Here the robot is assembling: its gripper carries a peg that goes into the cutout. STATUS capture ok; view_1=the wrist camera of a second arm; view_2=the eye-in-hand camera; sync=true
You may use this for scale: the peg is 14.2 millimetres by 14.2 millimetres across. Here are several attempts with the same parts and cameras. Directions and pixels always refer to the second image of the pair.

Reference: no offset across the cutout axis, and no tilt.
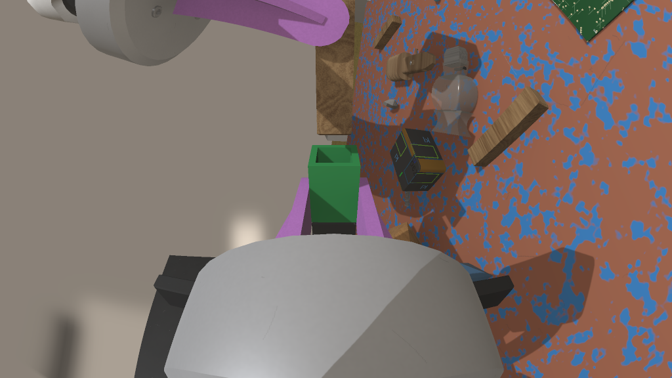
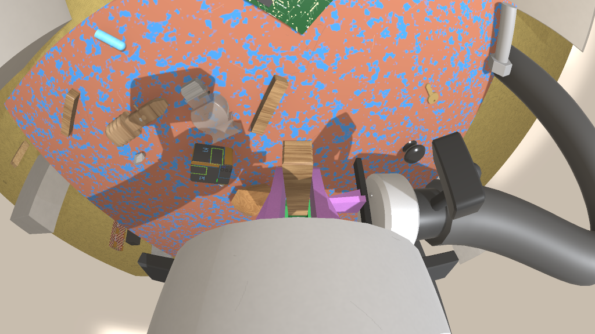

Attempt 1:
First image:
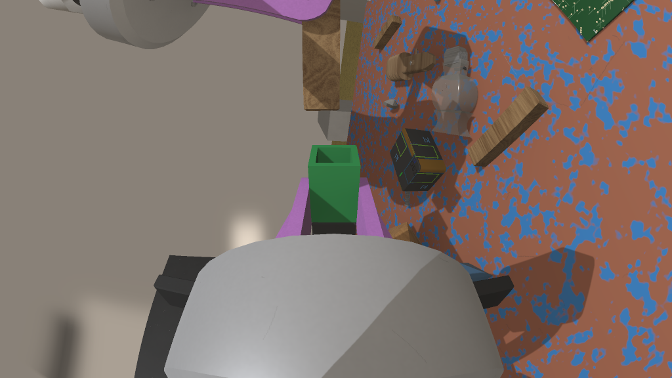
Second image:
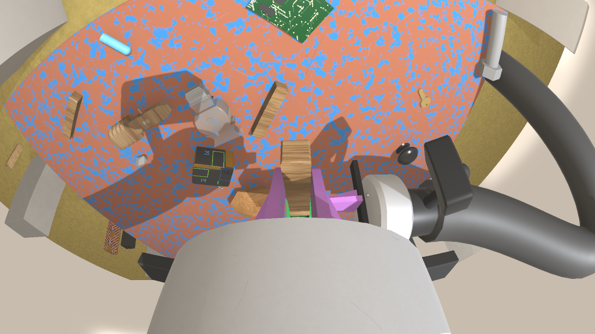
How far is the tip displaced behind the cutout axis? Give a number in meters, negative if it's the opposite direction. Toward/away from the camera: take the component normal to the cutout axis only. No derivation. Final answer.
-0.005

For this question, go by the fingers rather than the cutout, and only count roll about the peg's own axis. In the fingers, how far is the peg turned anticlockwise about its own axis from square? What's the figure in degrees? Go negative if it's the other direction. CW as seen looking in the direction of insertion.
1
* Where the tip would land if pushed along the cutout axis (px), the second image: [299, 216]
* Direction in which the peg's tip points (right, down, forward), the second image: [0.04, 0.53, 0.84]
